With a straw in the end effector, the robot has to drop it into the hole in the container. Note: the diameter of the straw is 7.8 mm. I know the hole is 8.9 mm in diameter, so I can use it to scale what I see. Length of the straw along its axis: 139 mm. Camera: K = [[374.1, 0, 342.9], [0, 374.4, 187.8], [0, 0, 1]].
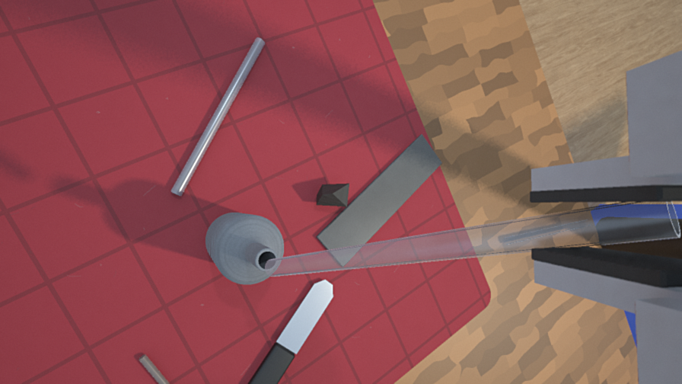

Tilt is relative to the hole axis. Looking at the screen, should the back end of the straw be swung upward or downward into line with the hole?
downward
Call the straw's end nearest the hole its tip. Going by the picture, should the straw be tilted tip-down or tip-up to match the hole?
tip-up
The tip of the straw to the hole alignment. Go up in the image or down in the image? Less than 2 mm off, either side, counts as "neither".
neither
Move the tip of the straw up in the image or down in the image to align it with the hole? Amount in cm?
up, 0.1 cm
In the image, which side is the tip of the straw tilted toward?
Left
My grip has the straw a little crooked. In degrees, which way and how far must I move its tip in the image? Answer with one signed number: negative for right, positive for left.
-17°
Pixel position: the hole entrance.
[267, 260]
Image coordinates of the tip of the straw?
[272, 267]
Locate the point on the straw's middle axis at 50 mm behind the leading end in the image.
[345, 258]
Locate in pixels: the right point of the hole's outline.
[276, 259]
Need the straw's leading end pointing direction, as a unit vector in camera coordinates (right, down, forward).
[-0.65, 0.22, 0.72]
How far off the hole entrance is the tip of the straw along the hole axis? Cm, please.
Unclear from nearly end-on: about 1.1 to 3.1 cm. A side view would help.
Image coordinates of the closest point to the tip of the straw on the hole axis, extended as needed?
[276, 265]
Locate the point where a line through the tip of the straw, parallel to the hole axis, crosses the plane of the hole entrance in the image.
[263, 261]
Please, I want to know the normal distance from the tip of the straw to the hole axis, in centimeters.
0.2 cm
